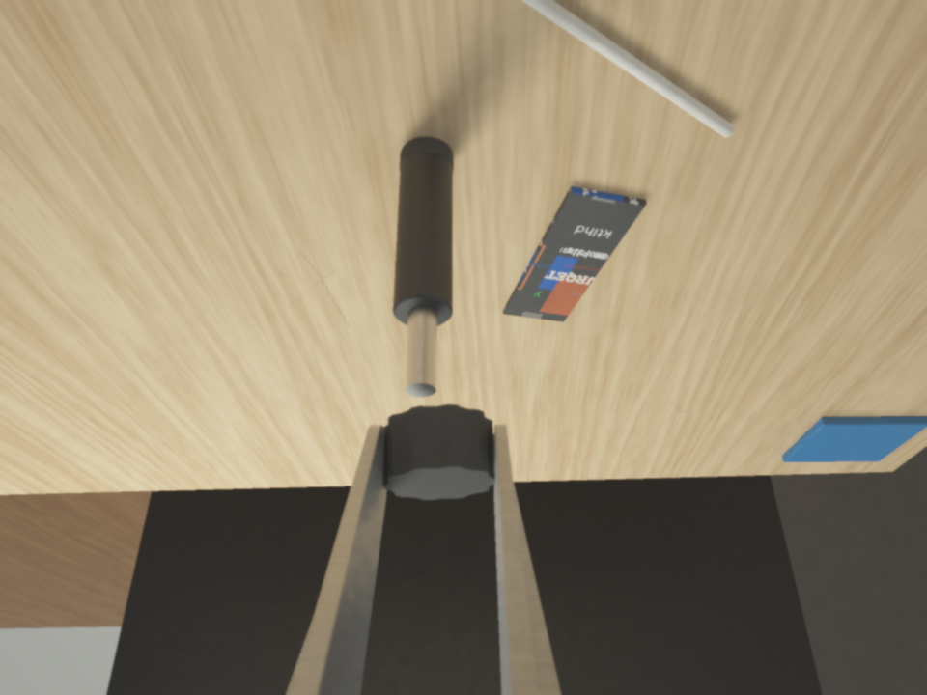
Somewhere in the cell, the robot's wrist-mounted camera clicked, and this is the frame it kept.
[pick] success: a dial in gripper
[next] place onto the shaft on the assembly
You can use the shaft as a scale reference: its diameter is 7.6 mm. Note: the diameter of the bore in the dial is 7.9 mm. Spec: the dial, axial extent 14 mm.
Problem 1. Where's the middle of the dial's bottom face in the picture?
(438, 425)

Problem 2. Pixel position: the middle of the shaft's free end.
(420, 390)

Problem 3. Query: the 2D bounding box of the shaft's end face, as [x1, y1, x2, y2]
[405, 383, 436, 397]

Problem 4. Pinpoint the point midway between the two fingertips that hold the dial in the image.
(440, 444)

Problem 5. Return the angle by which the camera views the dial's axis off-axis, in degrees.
69 deg

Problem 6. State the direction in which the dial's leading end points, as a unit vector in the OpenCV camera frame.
[-0.05, -0.89, 0.46]

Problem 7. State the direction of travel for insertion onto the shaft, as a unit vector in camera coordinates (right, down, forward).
[-0.01, -0.86, 0.51]

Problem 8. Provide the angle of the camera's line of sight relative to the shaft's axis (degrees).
63 deg

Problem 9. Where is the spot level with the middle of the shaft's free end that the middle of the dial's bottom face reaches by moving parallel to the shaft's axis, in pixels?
(438, 392)

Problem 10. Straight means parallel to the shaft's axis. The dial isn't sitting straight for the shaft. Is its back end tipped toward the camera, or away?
Away

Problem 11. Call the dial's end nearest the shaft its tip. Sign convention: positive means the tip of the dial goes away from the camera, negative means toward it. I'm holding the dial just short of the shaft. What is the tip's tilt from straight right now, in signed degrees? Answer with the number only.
-3

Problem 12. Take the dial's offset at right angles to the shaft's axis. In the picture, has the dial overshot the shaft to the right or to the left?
It has overshot to the right.

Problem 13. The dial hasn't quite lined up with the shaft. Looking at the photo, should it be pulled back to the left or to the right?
It should be pulled back to the left.

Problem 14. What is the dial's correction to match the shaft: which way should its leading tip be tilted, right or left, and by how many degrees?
Right, 2 degrees

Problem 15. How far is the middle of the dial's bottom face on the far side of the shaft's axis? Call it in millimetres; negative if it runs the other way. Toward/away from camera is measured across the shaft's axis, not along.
0.8

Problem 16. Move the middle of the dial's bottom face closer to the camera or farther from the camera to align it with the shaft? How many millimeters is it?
Closer, 0.8 mm
